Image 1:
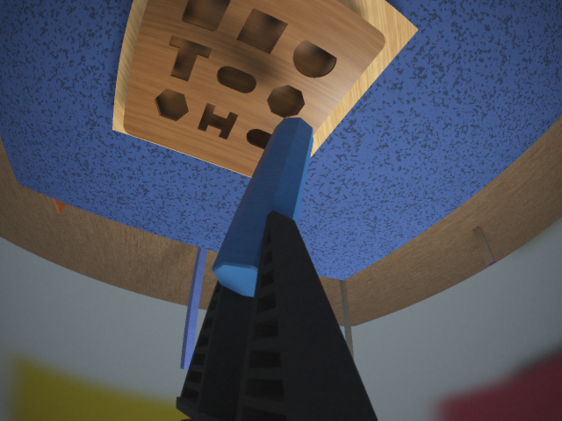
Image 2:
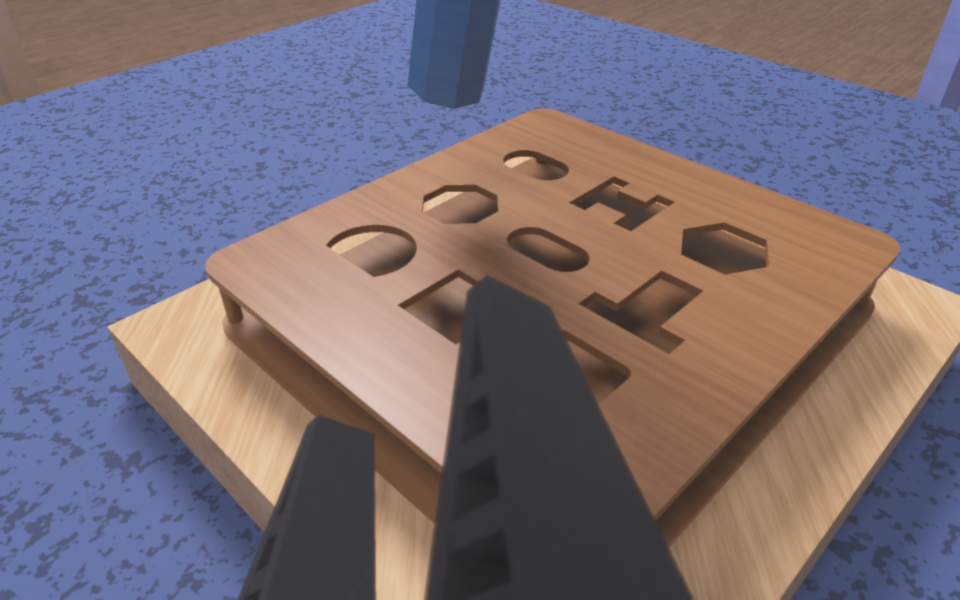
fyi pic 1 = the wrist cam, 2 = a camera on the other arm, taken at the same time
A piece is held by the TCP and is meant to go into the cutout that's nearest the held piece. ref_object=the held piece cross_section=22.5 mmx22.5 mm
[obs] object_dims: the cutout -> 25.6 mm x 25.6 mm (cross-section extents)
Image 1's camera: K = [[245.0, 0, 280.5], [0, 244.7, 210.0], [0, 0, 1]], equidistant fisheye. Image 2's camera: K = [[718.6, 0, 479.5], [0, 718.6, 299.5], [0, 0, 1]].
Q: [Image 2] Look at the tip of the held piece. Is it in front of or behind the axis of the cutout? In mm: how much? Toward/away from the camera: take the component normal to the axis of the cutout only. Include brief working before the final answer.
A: Image 2: tip at (446, 88), cutout at (460, 203)
Image 1: tip at (294, 134), cutout at (285, 101)
Let g be the gap along the axis, d the offset away from image 2's camera, and s the offset to the right in image 2
s ≈ -3.4 mm
In image 2 it looks 35.3 mm out along the axis: 0.86 g + 0.51 d = 35.3
In image 1 it looks 19.6 mm out along the axis: 0.44 g + 0.86 d + 0.24 s = 19.6
Solving: g = 38.7 mm, d = 3.9 mm
Answer: Behind, 3.9 mm
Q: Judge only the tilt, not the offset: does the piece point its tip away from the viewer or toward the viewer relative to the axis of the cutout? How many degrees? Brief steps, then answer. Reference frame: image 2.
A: If it were straight, the piece would be seen about 68° from end-on
It's seen about 60° from end-on
Its rear end leans 68 - 60 = 8° toward the viewer, so its tip points away from the viewer
Answer: Away, 8°
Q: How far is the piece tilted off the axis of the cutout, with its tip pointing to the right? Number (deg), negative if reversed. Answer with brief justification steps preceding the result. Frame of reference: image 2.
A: Tip at (446, 88)
20 mm back along its center line: (455, 26)
If it were straight, that would be at (443, 22)
The difference has a component of 11.3 px to the right
At about 3.44 px/mm, that's 11.3 / 3.44 = 3.3 mm
Its rear end leans asin(3.3 / 20) = 9° that way, so its tip points to the left
Answer: -9
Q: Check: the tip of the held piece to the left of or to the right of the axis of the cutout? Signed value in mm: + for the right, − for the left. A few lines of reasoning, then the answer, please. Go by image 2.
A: Tip at (446, 88), cutout at (460, 203)
Gap along the axis ≈ 38.9 mm
Pushed straight in, it lands at (450, 198)
Its miss has a component of 10.1 px to the left
Scale that way ≈ 2.94 px/mm
Offset = 10.1 / 2.94 = 3.4 mm
Answer: -3.4
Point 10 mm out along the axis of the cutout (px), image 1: (286, 108)
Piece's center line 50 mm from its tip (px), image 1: (276, 188)
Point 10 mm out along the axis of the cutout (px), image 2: (459, 177)
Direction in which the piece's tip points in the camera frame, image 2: [-0.16, 0.68, 0.71]
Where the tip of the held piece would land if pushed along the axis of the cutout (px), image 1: (292, 104)
